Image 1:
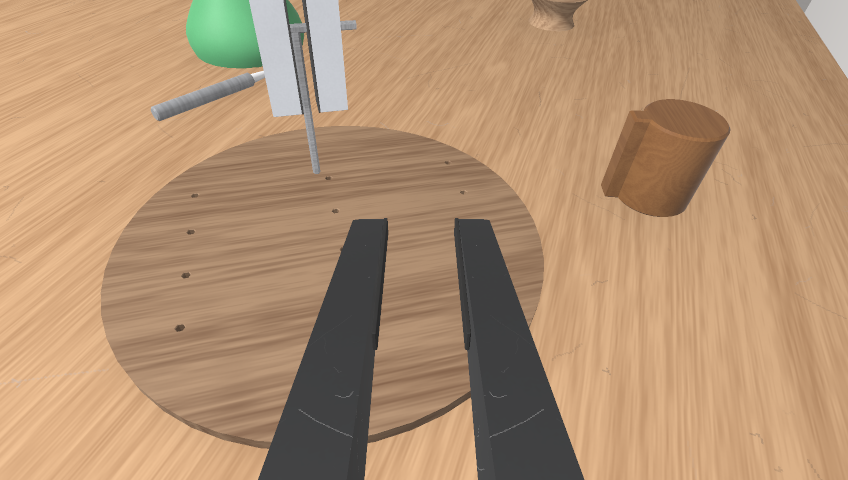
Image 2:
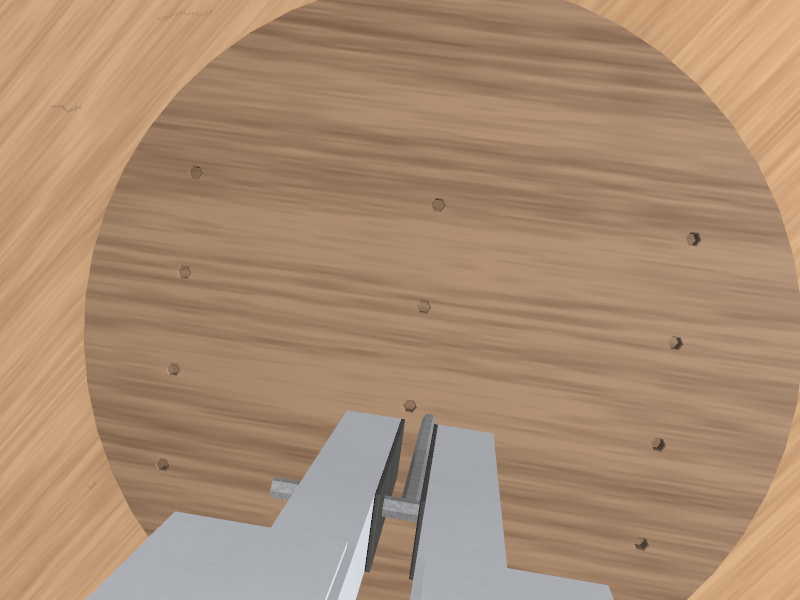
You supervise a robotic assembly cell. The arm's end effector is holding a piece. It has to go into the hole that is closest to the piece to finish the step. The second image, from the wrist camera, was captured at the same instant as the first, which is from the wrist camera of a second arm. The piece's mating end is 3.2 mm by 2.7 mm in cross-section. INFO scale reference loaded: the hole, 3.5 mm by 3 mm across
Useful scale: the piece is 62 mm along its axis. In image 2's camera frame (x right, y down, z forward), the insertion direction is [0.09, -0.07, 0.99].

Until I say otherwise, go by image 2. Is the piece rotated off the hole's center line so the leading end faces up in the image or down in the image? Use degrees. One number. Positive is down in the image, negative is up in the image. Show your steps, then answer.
Leading end at (429, 420)
50 mm back along its center line: (413, 488)
If it were straight, that would be at (413, 488)
The difference has a component of 0.0 px up in the image
At about 5.97 px/mm, that's 0.0 / 5.97 = 0.0 mm
Its tail end leans asin(0.0 / 50) = 0° that way
Answer: 0
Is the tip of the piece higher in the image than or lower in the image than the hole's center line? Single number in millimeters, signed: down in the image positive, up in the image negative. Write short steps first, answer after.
Leading end at (429, 420), hole at (409, 406)
Gap along the axis ≈ 25.7 mm
Pushed straight in, it lands at (434, 398)
Its miss has a component of 8.6 px up in the image
Scale that way ≈ 3.71 px/mm
Offset = 8.6 / 3.71 = 2.3 mm
Answer: -2.3
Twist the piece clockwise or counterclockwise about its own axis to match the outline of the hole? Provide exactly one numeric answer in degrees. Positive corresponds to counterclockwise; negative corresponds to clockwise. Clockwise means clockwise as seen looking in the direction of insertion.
0
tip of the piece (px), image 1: (316, 172)
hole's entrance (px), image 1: (335, 210)
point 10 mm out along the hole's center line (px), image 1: (333, 194)
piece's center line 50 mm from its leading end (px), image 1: (299, 58)
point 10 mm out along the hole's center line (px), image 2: (406, 414)
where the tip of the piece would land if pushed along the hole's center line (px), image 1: (323, 216)
